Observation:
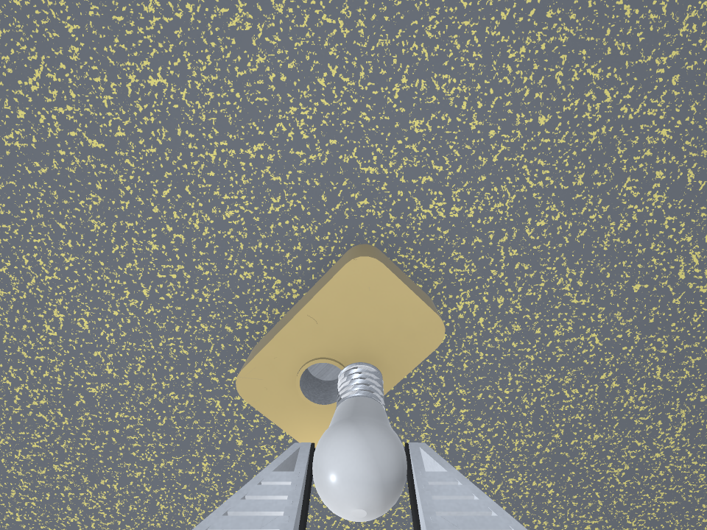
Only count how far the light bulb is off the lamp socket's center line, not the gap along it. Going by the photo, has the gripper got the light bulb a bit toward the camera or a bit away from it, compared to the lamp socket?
A bit toward the camera, 5.6 mm.
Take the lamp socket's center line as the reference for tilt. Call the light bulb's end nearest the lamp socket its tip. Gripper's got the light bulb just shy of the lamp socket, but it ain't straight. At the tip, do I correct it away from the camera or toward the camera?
Away
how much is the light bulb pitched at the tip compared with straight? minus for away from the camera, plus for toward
+12°
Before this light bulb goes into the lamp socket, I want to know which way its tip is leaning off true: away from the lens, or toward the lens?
Toward the lens
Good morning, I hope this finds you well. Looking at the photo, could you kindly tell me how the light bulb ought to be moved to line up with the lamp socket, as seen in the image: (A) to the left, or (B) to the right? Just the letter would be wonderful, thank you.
A
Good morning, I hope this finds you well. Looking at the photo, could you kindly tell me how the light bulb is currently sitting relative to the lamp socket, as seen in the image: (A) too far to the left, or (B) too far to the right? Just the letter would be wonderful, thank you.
B
